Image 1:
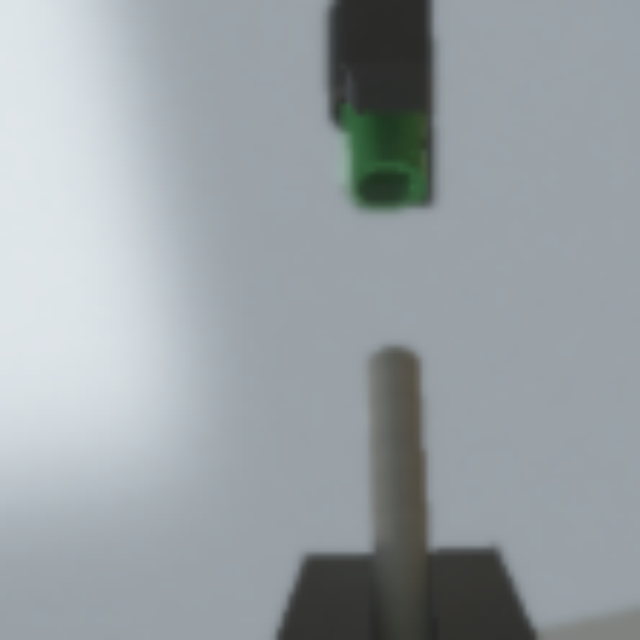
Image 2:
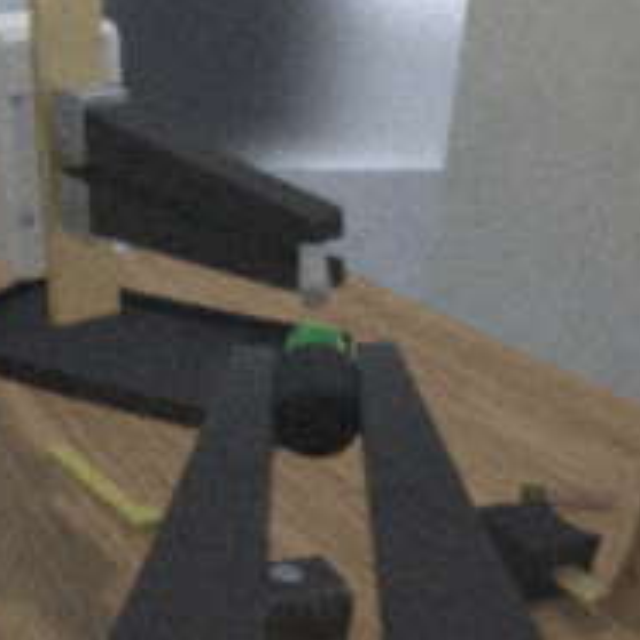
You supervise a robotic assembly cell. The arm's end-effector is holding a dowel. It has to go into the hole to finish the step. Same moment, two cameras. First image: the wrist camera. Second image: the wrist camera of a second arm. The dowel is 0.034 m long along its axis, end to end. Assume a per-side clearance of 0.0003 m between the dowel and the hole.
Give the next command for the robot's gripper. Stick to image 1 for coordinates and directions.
It's lined up and straight, so push it straight in.
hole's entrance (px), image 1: (385,188)
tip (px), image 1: (392,356)
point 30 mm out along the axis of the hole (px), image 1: (397,446)
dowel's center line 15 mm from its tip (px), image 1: (398,496)
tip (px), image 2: (314,297)
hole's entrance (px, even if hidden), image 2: (315,346)
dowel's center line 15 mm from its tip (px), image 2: (313,267)
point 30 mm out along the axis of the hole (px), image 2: (313,277)
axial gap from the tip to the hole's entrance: 20 mm
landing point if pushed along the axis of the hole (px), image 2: (315,346)
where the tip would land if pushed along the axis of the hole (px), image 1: (385,188)
